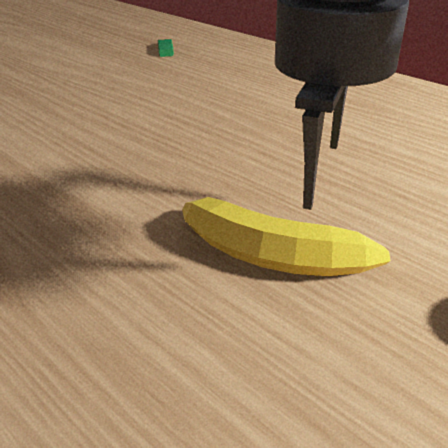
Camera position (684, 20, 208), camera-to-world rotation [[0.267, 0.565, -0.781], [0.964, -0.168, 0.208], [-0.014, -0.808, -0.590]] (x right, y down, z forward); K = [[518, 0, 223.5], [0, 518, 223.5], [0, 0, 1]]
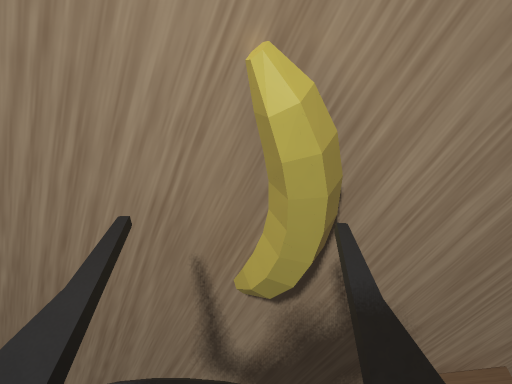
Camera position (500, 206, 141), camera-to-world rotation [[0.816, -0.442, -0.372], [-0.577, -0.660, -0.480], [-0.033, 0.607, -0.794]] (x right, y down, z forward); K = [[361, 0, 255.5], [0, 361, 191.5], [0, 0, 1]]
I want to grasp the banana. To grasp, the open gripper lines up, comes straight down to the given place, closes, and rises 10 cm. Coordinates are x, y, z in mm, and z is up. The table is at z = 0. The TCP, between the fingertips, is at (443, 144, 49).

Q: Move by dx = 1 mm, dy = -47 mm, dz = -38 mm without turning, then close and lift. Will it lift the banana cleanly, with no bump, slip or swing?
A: Yes

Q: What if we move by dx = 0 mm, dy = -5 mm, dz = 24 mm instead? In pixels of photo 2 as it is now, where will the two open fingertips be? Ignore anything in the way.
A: (118, 286) and (355, 294)

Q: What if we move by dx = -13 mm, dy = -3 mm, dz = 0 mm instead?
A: (113, 240) and (307, 247)
